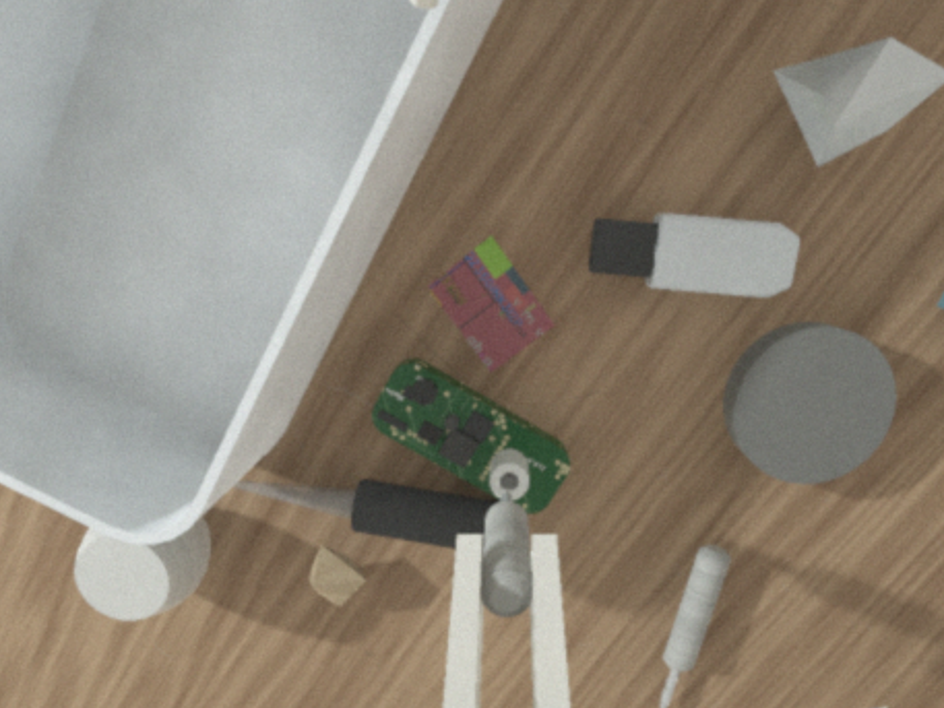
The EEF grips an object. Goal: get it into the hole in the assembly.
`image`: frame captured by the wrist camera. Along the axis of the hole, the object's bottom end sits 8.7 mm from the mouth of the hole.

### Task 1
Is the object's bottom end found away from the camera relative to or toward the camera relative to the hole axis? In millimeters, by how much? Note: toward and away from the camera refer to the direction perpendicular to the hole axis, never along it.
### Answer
0 mm
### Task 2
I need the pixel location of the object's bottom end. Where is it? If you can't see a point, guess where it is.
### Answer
(506, 492)
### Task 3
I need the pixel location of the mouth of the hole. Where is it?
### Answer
(509, 482)
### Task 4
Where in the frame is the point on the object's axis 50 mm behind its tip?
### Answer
(506, 566)
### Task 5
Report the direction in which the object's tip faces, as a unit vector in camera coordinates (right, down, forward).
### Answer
[0.00, -0.34, 0.94]
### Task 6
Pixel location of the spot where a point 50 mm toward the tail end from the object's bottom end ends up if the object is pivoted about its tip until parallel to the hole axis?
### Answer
(506, 566)
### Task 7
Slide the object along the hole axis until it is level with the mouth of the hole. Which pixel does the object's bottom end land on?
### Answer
(506, 482)
